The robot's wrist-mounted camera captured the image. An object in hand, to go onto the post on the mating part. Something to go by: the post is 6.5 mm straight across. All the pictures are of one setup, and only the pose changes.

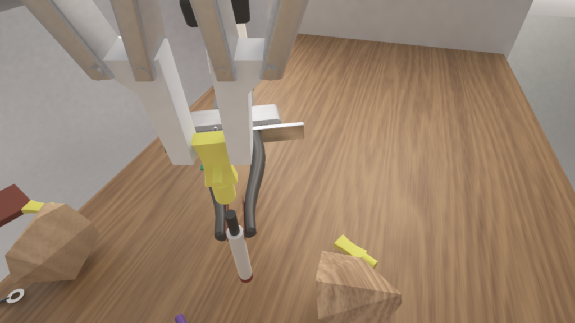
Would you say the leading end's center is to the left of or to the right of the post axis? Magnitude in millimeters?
0 mm
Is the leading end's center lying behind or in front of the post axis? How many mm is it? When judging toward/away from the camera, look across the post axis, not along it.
0 mm
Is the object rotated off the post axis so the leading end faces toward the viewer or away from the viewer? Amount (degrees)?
0°
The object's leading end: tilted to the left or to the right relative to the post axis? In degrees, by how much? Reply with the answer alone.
0°
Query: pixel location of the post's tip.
(230, 214)
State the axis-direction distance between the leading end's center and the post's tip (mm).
19 mm

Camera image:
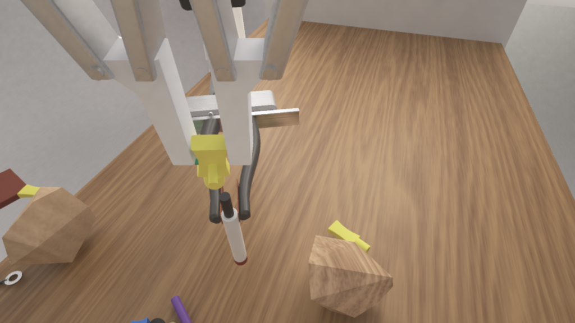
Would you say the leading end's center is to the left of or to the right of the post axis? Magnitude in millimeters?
Left, 3 mm
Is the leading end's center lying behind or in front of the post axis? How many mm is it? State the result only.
Behind, 1 mm
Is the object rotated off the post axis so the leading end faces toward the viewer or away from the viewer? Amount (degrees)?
Away, 16°
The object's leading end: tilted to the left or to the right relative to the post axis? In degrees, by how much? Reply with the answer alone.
Left, 4°
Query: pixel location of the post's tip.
(224, 196)
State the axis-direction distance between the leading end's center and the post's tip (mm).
16 mm

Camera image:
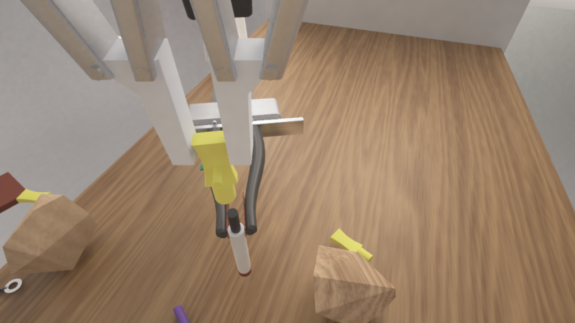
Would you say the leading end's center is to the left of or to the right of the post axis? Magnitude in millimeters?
Left, 2 mm
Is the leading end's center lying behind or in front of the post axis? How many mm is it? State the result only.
0 mm
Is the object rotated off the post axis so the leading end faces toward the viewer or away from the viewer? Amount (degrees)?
Toward, 3°
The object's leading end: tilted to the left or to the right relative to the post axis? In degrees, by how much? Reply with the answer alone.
Right, 1°
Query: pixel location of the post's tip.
(232, 212)
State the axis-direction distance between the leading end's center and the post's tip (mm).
20 mm

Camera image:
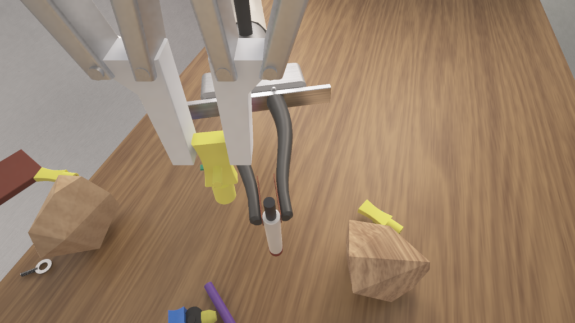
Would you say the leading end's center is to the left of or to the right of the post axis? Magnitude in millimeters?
Left, 21 mm
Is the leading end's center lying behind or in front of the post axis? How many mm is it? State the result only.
Behind, 10 mm
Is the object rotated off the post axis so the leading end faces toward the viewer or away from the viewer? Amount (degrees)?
Toward, 10°
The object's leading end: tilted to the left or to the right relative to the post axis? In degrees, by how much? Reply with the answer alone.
Left, 4°
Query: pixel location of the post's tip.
(269, 202)
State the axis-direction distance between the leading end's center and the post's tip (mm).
3 mm
